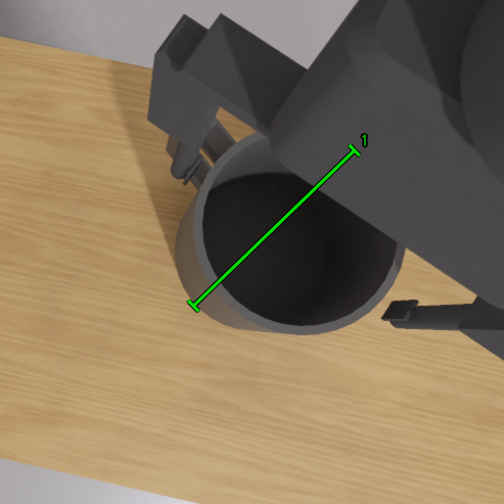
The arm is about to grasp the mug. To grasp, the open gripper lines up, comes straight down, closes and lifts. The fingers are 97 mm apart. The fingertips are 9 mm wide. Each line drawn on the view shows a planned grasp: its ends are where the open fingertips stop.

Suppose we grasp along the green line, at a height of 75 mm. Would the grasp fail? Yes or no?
No
